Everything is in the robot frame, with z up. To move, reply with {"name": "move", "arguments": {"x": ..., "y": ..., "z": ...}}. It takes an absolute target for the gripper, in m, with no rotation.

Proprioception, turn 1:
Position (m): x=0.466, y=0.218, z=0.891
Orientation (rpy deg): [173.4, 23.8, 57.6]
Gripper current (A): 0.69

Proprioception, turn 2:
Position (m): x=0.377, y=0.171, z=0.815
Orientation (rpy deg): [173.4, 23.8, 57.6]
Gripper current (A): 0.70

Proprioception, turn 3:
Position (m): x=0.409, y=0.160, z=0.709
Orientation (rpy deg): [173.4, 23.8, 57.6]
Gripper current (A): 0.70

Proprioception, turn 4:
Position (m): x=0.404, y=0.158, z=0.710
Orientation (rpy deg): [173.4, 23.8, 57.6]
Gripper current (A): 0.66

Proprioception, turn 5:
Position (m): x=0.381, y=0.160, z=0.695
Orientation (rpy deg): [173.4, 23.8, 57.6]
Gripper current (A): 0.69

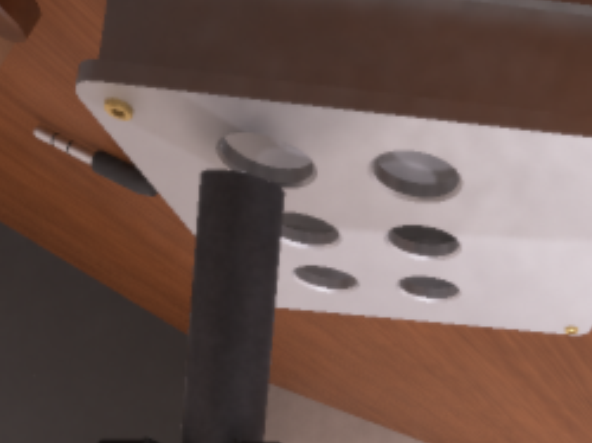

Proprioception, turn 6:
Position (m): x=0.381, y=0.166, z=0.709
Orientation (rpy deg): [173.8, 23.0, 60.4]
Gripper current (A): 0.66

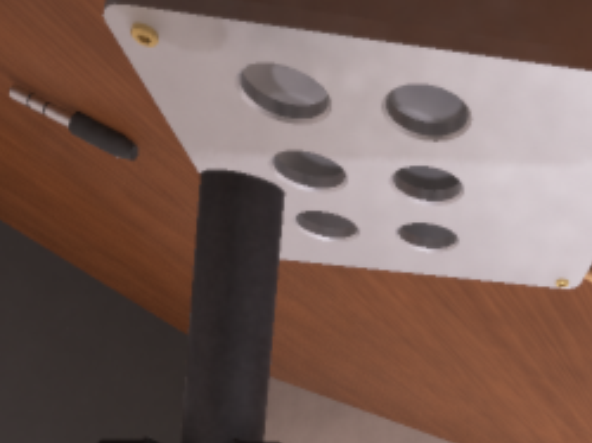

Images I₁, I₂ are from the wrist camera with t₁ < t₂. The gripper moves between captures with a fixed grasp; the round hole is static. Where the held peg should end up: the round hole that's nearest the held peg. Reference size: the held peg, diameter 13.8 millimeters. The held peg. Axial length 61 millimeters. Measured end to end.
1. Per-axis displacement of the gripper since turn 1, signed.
x=-0.085, y=-0.052, z=-0.182
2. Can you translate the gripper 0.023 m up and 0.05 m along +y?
{"name": "move", "arguments": {"x": 0.381, "y": 0.216, "z": 0.732}}
